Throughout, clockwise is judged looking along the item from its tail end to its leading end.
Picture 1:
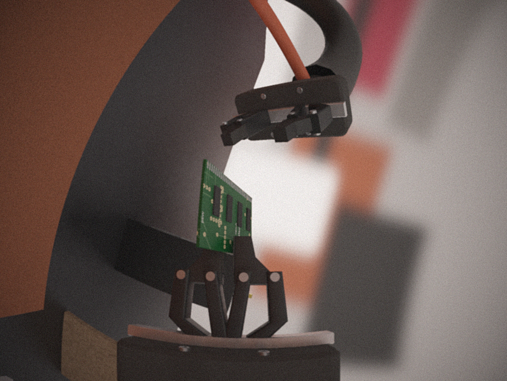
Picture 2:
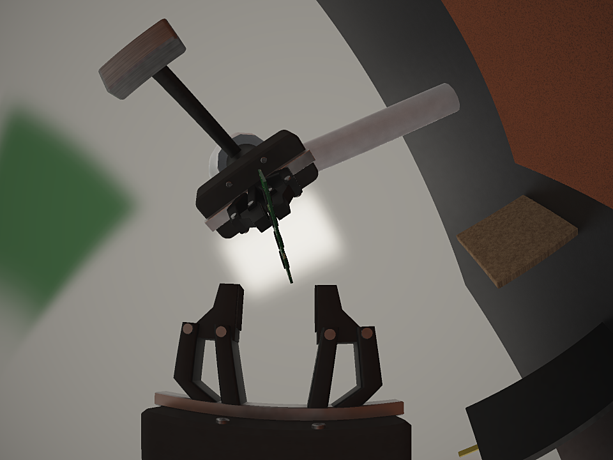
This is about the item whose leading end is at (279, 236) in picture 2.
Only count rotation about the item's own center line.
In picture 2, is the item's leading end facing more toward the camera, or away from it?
Toward

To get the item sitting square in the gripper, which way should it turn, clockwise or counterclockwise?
Clockwise
